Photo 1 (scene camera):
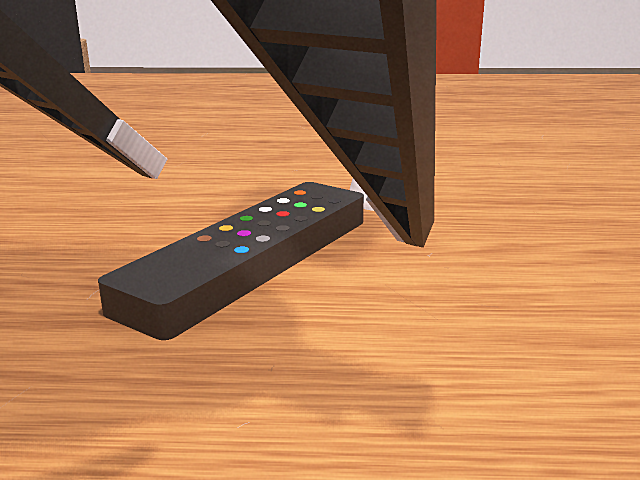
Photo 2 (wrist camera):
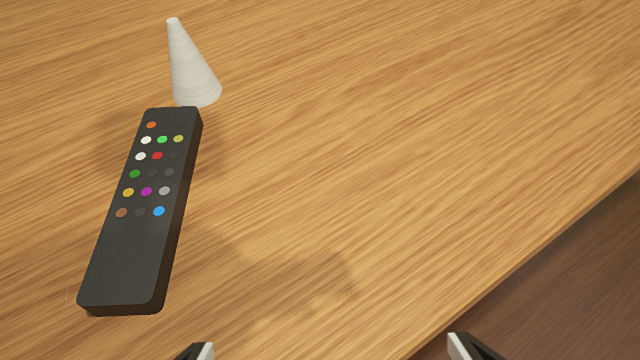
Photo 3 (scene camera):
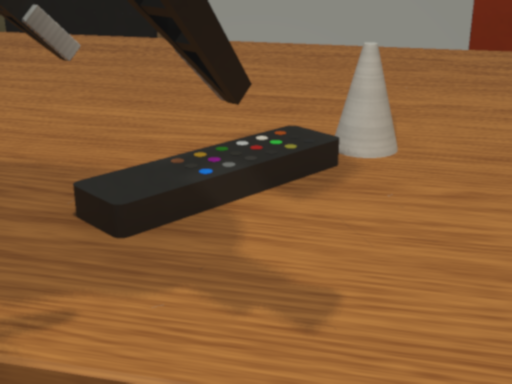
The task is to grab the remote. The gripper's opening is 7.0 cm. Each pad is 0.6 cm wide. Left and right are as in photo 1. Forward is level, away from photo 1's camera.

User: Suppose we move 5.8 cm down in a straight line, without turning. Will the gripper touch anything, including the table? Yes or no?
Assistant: No
